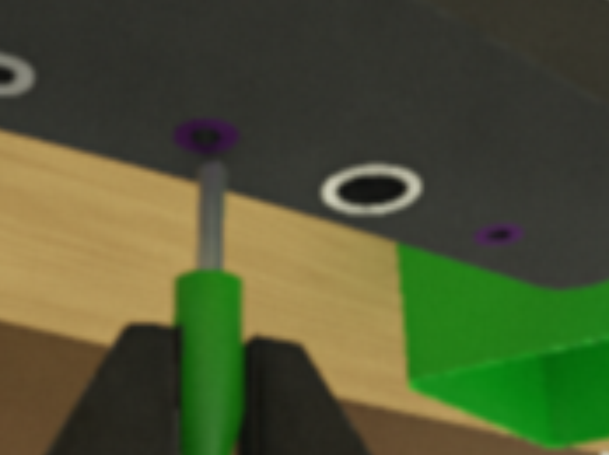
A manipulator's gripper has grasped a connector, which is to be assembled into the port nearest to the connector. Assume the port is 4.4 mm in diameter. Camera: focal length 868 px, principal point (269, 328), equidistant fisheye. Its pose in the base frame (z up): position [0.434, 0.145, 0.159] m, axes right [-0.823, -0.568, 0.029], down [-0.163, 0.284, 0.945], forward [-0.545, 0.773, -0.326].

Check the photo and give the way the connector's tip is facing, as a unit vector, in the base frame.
[-0.02, -0.02, -1.00]

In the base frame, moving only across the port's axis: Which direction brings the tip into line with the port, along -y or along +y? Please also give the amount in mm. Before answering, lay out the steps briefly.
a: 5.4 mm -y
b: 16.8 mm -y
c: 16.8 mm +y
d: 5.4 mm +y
Move right ≈ -0.9 mm, along [-0.86, -0.52, 0.00]
Move to the far side ≈ -6.8 mm, along [-0.52, 0.86, 0.00]
y: -0.9 × -0.52 + -6.8 × 0.86 = -5.4 mm
Answer: a

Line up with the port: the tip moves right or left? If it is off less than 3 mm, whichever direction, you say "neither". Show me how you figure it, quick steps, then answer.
Tip at (212, 165), port at (205, 136)
Gap along the axis ≈ 0.8 mm
Pushed straight in, it lands at (212, 160)
Its miss has a component of 6.5 px right
Scale that way ≈ 7.12 px/mm
Offset = 6.5 / 7.12 = 0.9 mm
Answer: neither

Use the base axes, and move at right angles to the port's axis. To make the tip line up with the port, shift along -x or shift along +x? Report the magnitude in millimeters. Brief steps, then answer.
Move right ≈ -0.9 mm, along [-0.86, -0.52, 0.00]
Move to the far side ≈ -6.8 mm, along [-0.52, 0.86, 0.00]
x: -0.9 × -0.86 + -6.8 × -0.52 = 4.3 mm
Answer: 4.3 mm +x

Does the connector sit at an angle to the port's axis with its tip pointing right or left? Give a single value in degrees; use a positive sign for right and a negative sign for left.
2

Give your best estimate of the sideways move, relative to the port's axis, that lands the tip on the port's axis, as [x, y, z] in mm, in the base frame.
[4.3, -5.3, 0.0]

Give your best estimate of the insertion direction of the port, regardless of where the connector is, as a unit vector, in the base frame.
[0.00, 0.00, -1.00]

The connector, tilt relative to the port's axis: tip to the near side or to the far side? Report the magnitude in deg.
1° to the near side

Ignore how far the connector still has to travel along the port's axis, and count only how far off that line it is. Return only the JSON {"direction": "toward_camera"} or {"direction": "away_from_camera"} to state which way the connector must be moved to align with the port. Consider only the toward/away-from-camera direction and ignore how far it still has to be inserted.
{"direction": "toward_camera"}

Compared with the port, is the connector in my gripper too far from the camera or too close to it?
It's too far from the camera.

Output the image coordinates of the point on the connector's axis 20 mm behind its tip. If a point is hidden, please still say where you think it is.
(208, 295)

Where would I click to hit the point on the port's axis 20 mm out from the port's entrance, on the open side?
(205, 270)

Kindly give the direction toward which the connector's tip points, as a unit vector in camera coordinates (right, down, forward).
[0.00, -0.95, 0.32]

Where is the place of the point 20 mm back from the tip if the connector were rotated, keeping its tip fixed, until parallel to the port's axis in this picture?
(212, 295)
